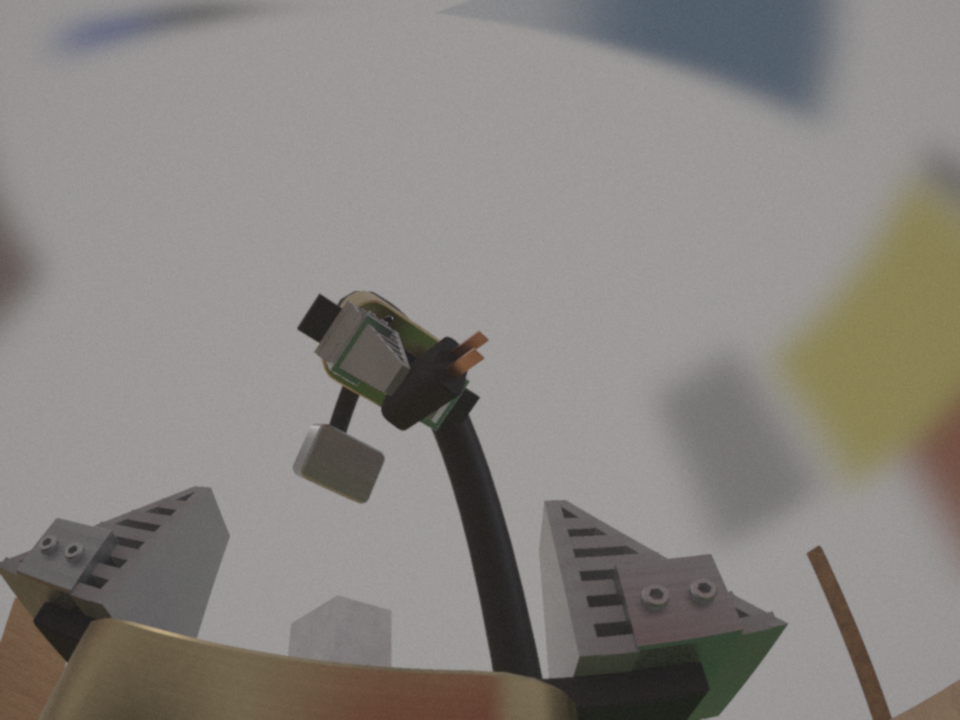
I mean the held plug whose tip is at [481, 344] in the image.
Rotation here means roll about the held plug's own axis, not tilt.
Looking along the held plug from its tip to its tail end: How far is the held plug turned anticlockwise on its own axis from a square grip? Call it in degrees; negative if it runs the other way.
-10.3
